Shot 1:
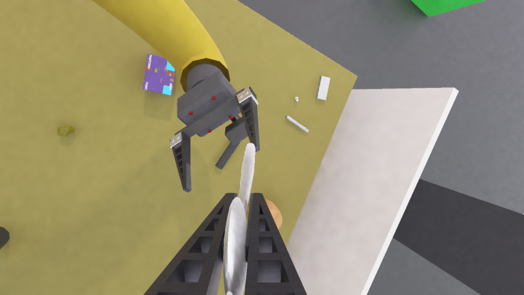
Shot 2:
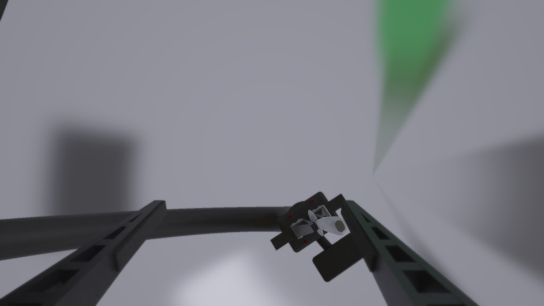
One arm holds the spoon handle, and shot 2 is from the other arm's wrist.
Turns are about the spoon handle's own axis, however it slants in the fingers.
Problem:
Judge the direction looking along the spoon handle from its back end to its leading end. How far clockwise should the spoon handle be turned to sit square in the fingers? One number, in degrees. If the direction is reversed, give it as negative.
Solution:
6
